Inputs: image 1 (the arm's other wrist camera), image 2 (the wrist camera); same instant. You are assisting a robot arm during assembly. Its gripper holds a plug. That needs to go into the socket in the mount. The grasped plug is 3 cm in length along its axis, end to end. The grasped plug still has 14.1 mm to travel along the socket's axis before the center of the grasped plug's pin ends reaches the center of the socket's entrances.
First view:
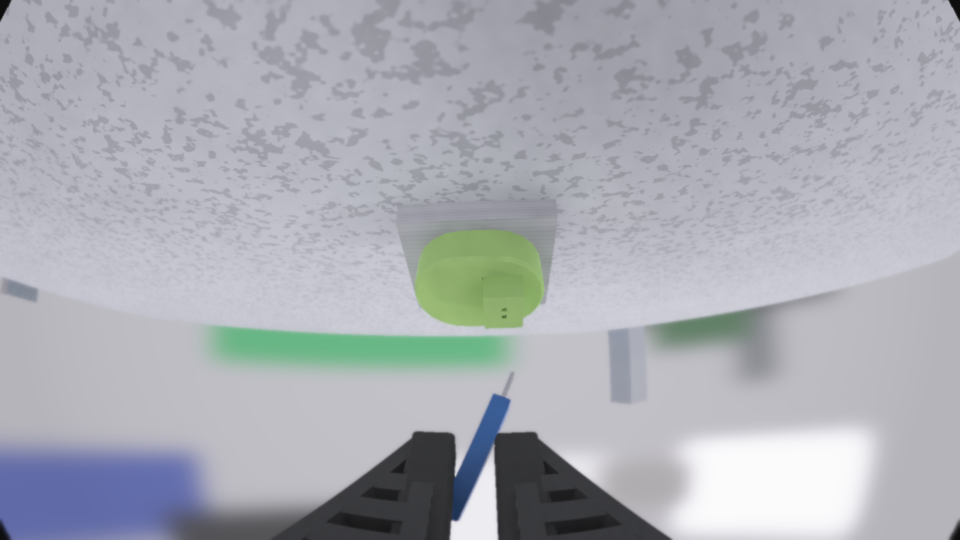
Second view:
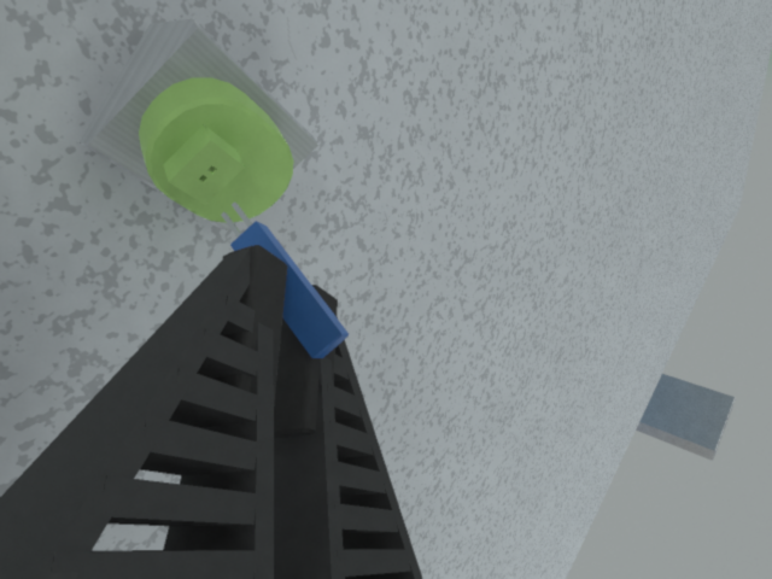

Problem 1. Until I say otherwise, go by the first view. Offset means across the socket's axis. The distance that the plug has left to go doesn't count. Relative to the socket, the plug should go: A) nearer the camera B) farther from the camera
A
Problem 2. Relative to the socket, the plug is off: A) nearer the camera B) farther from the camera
B
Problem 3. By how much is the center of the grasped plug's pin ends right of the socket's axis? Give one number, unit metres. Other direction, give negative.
0.001
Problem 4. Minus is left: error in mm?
1 mm
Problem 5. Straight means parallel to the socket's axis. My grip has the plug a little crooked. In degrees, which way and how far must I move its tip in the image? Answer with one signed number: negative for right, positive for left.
23°
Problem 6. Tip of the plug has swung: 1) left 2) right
2
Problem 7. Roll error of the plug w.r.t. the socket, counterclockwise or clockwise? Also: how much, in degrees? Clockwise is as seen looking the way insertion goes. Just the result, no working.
clockwise, 3°
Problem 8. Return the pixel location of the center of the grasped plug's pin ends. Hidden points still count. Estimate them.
(512, 375)
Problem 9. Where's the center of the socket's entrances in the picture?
(504, 313)
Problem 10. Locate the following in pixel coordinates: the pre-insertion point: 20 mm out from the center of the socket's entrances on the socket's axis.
(508, 398)
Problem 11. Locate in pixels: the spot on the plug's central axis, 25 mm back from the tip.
(461, 491)
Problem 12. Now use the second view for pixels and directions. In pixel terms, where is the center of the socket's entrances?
(207, 174)
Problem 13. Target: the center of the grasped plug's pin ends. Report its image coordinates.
(228, 209)
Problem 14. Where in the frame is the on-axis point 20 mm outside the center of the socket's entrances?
(234, 240)
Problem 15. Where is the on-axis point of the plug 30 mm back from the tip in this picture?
(330, 345)
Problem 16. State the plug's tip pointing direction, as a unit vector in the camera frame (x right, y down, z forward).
[-0.61, -0.75, 0.25]
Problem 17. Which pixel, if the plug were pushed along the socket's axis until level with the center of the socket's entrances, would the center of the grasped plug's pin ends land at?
(210, 164)
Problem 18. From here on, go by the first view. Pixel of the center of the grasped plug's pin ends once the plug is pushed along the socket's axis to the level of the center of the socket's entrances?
(508, 318)
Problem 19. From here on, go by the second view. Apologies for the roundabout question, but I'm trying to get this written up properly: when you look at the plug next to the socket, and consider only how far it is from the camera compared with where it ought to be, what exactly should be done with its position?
Move it farther from the camera
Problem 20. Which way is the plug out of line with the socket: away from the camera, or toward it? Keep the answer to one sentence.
It is out of line toward the camera.
